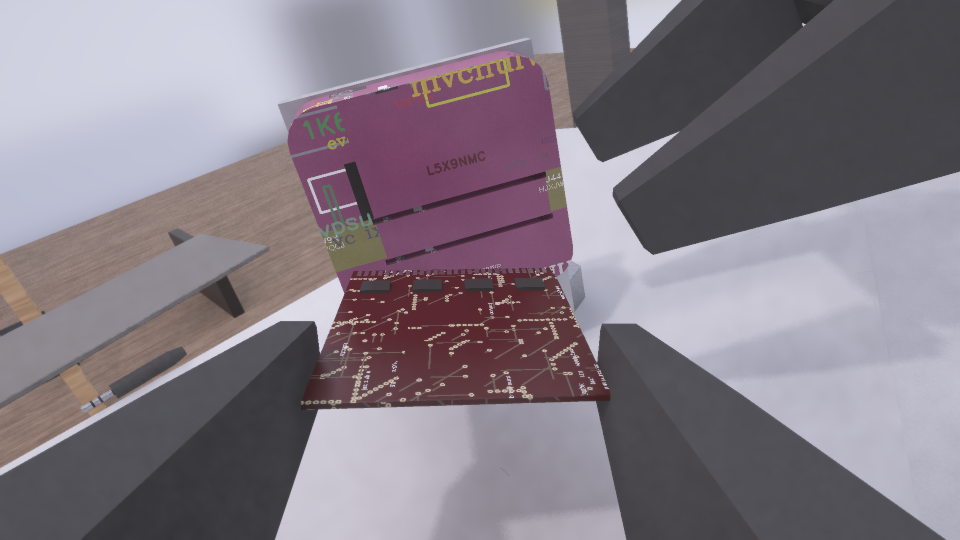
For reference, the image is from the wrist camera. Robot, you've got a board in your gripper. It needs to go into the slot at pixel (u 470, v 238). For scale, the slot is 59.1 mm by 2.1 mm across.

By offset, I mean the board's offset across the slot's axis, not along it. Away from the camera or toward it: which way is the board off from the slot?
toward
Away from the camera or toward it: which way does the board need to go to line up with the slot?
away
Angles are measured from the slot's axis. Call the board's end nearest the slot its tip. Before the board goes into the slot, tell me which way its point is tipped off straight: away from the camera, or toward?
Away
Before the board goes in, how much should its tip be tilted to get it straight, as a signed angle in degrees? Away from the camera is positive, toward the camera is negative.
-6.9°
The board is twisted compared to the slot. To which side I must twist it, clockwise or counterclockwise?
Counterclockwise
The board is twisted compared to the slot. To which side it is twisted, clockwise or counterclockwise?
Clockwise
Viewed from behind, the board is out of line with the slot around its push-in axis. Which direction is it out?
Clockwise
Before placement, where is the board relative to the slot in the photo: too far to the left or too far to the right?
It's too far to the left.
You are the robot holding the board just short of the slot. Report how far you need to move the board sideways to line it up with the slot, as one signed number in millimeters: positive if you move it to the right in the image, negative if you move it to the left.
+8.8 mm
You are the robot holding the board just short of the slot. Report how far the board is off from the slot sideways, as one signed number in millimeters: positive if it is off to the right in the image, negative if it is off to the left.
-8.8 mm
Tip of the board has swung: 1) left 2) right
2
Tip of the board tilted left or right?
Right
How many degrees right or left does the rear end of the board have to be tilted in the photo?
6.1° right.
